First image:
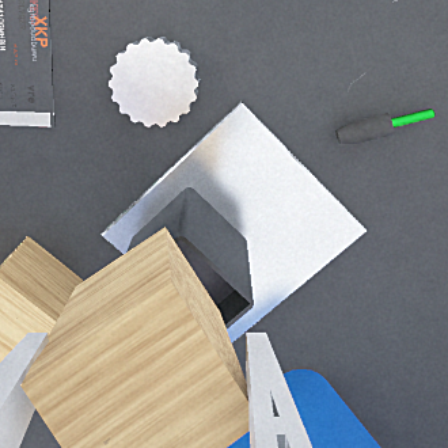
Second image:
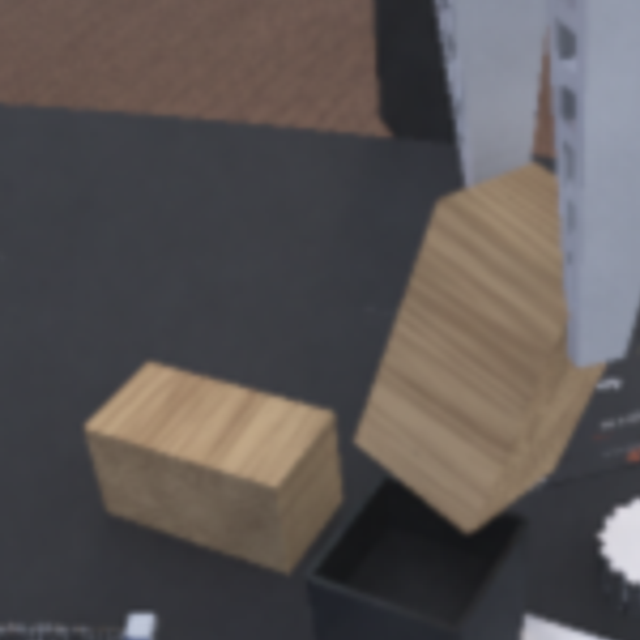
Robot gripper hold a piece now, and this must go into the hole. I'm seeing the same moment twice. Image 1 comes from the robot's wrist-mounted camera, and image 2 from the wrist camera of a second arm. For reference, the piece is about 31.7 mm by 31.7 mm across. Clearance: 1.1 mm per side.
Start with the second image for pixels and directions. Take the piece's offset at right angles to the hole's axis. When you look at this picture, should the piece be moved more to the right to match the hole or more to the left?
left
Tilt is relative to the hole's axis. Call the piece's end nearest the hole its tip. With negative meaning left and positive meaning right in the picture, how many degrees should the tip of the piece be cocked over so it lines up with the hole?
18°
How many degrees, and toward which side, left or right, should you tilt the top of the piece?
18 degrees, left
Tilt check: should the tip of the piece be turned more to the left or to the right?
right
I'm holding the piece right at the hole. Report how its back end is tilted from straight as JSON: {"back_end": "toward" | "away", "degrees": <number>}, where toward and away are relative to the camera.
{"back_end": "toward", "degrees": 2}
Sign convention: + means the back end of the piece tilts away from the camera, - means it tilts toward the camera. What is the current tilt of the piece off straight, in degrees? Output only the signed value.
-2
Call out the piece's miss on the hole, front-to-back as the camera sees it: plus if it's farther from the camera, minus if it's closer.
+11.7 mm
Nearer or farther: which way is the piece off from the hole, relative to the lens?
Farther
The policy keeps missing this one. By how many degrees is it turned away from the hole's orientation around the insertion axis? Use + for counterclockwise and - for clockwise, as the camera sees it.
-13°
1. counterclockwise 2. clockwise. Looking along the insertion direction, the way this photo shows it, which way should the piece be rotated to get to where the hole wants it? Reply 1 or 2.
1
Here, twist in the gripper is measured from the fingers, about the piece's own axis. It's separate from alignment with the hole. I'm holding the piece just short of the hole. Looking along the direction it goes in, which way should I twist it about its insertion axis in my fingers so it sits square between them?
Clockwise
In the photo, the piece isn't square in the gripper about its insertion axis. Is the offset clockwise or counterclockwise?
Counterclockwise
